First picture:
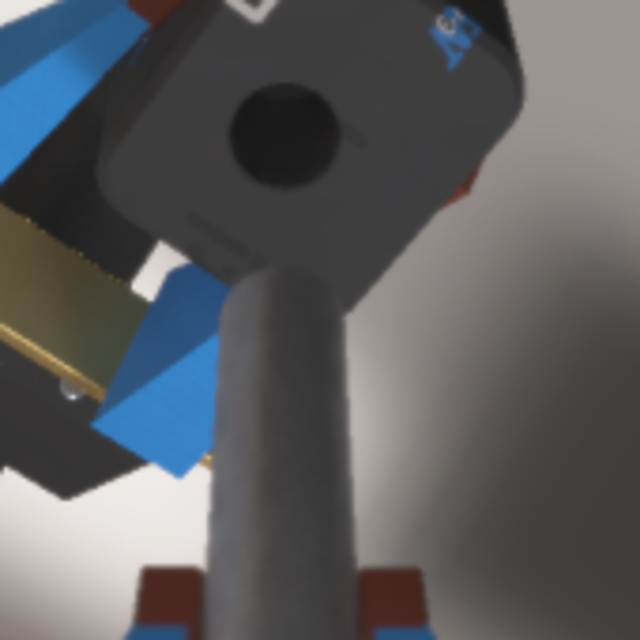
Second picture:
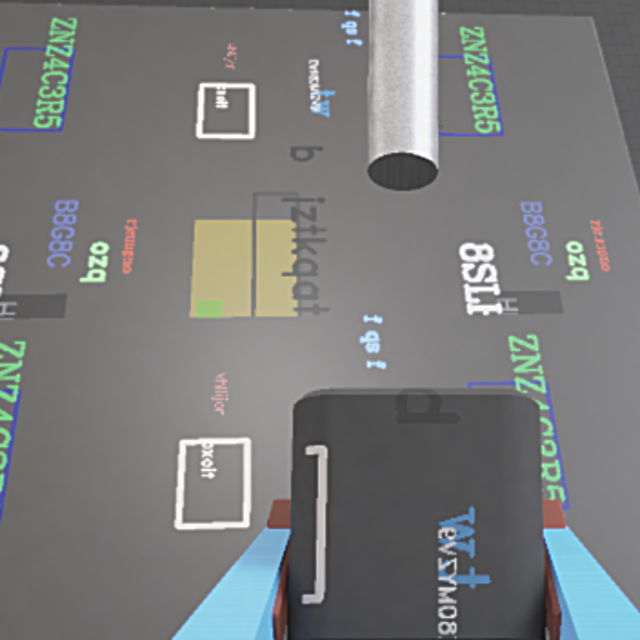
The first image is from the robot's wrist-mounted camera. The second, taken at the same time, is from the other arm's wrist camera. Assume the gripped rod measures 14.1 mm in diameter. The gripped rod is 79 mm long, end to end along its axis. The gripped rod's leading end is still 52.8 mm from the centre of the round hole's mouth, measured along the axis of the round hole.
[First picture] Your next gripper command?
It's lined up and straight, so guide it straight in.
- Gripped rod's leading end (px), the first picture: (282, 323)
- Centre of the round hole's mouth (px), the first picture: (284, 137)
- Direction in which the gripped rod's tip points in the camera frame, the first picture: [0.01, -0.59, 0.81]
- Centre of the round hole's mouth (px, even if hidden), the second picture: (402, 425)
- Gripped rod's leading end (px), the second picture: (402, 172)
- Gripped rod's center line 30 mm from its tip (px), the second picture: (403, 40)
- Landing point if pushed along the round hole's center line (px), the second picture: (401, 425)
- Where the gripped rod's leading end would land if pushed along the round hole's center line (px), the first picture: (284, 135)

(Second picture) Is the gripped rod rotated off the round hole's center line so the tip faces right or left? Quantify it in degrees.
0°
